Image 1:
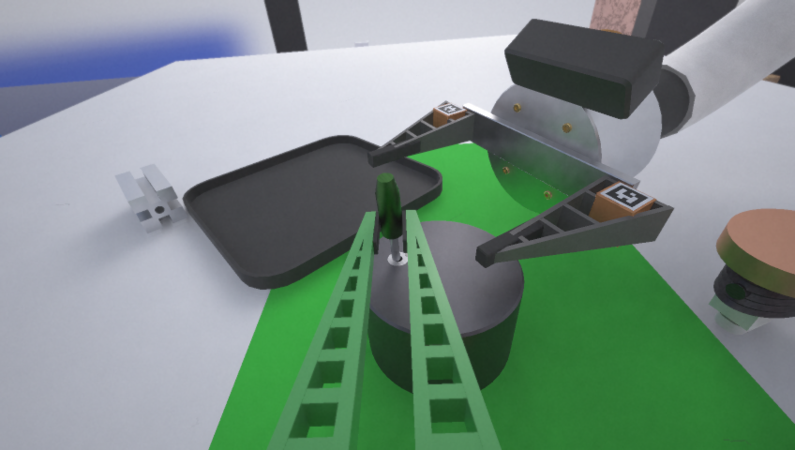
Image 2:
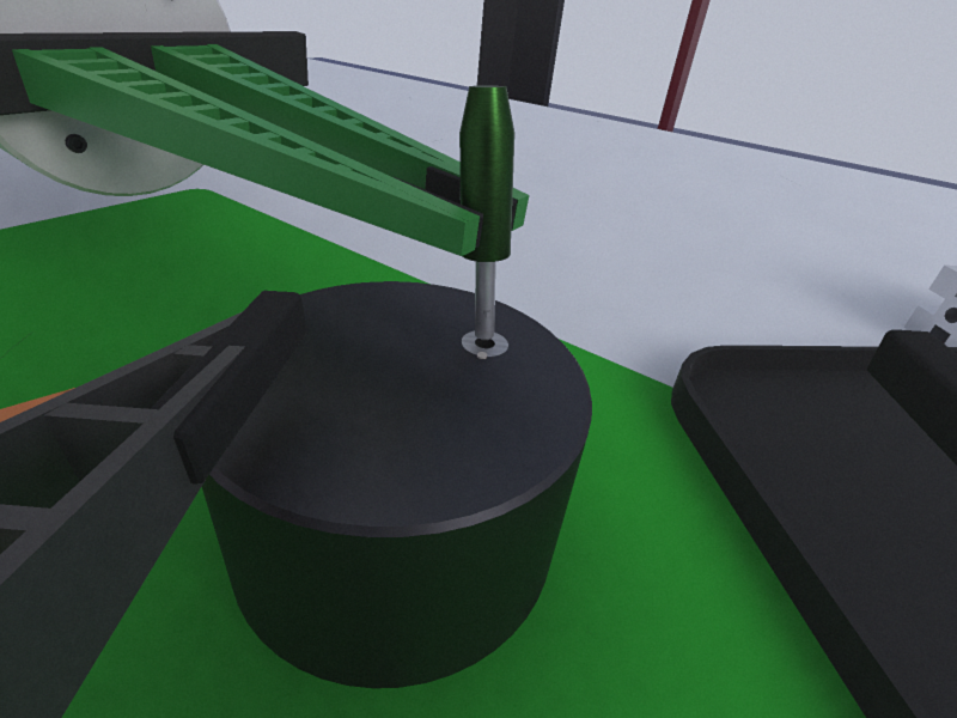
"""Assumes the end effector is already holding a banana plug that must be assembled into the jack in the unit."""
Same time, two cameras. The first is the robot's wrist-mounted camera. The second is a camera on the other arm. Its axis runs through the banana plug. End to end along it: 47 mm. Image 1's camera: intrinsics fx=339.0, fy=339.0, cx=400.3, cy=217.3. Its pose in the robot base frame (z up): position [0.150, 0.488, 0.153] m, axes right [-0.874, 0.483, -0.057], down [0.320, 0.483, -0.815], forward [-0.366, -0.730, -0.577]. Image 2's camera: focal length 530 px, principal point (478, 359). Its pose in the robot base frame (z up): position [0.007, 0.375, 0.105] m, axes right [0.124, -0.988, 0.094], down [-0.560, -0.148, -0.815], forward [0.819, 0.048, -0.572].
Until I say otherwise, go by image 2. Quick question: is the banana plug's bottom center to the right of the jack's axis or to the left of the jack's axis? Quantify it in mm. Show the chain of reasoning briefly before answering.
Bottom at (484, 337), jack at (484, 343)
Gap along the axis ≈ 0.7 mm
Pushed straight in, it lands at (484, 340)
Its miss has a component of 0.9 px left
Scale that way ≈ 4.79 px/mm
Offset = 0.9 / 4.79 = 0.2 mm
So: 0.2 mm left
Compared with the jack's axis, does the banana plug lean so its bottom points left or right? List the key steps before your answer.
Bottom at (484, 337)
30 mm back along its center line: (486, 189)
If it were straight, that would be at (501, 194)
The difference has a component of 16.0 px left
At about 5.6 px/mm, that's 16.0 / 5.6 = 2.9 mm
Its upper end leans asin(2.9 / 30) = 6° that way, so its bottom points right
So: Right
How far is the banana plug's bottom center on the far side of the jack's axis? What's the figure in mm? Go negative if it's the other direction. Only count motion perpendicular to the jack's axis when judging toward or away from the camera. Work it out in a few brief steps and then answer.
Image 2: bottom at (484, 337), jack at (484, 343)
Image 1: bottom at (396, 258), jack at (398, 258)
Let g be the gap along the axis, d the offset away from image 2's camera, and s the offset to the right in image 2
s ≈ -0.2 mm
In image 2 it looks 1.1 mm out along the axis: 0.84 g + 0.55 d = 1.1
In image 1 it looks -0.8 mm across the axis (right is positive): -0.88 d - 0.47 s = -0.8
Solving: g = 0.6 mm, d = 1.0 mm
So: +1.0
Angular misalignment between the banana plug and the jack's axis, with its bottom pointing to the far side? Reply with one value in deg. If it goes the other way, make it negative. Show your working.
If it were straight, the banana plug would be seen about 58° from end-on
It's seen about 63° from end-on
Its upper end leans 63 - 58 = 5° to the far side, so its bottom points to the near side
So: -5
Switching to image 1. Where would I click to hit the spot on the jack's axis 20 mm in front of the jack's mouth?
(395, 224)
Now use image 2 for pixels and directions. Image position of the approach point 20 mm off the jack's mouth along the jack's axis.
(495, 253)
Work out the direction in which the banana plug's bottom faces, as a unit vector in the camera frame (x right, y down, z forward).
[-0.01, 0.87, 0.49]
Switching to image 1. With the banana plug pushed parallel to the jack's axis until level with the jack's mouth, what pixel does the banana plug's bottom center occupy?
(396, 259)
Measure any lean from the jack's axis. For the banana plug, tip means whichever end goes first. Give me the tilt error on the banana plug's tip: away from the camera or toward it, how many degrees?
Away from the camera, 7°
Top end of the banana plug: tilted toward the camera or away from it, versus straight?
Toward
